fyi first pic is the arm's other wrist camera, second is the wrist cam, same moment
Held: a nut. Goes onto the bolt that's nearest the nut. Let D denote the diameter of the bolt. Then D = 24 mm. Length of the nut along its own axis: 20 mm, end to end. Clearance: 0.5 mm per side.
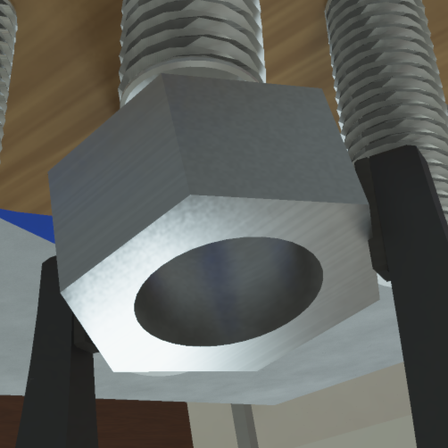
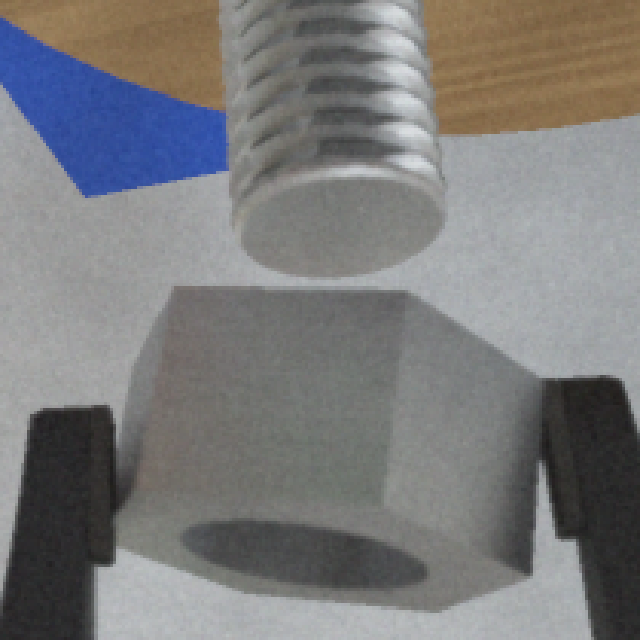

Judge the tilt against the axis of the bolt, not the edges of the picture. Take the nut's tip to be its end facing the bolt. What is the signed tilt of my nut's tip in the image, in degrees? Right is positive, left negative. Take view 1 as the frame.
-10°
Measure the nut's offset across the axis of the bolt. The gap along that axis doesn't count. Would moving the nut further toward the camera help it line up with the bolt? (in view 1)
No
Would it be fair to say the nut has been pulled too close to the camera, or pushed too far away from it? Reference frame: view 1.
pulled
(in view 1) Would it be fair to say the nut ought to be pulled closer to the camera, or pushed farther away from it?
pushed
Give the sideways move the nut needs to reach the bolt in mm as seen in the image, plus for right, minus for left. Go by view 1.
-0.7 mm
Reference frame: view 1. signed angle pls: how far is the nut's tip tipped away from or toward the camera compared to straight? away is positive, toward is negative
+6°
